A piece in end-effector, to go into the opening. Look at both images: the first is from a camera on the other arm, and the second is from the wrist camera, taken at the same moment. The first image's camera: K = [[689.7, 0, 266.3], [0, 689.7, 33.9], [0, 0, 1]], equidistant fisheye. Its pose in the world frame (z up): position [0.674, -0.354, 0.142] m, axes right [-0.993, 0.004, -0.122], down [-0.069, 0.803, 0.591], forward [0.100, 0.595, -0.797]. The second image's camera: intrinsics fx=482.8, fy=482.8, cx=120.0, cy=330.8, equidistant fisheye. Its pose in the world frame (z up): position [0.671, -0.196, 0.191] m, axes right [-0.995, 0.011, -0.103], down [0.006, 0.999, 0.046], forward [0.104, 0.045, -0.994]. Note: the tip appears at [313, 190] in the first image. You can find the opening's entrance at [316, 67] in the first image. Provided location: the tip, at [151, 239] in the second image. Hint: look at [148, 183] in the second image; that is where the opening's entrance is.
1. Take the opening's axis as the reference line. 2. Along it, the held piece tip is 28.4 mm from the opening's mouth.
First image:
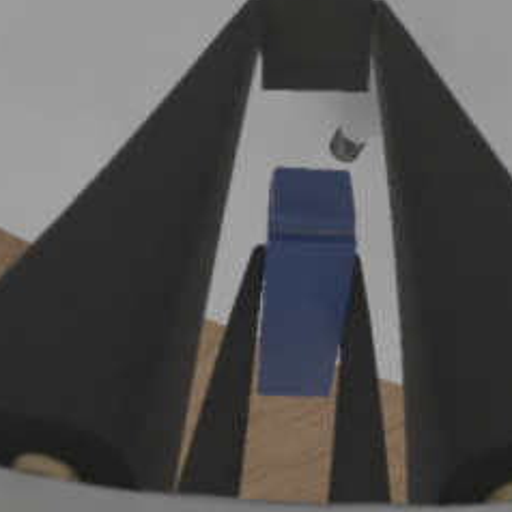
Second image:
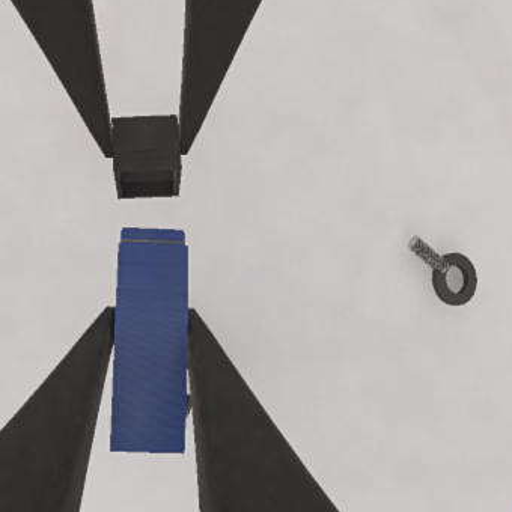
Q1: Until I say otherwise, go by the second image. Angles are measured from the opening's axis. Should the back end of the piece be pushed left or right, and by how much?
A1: Right, 4°
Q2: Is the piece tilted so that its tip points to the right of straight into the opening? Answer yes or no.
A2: yes
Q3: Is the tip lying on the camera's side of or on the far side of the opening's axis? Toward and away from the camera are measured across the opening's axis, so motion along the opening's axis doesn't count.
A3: camera's side
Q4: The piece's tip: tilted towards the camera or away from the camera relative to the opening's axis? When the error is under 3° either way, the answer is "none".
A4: none
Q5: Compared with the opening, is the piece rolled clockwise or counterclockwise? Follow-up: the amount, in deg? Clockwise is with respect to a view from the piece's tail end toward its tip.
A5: 3° clockwise
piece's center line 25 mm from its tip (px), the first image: [305, 262]
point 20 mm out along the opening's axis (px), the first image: [314, 134]
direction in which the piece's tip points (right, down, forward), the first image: [0.05, -0.92, -0.40]
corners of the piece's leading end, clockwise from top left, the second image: [122, 227], [183, 229], [177, 250], [122, 248]
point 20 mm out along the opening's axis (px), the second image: [150, 231]
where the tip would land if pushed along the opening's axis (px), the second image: [147, 167]
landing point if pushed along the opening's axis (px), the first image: [315, 93]
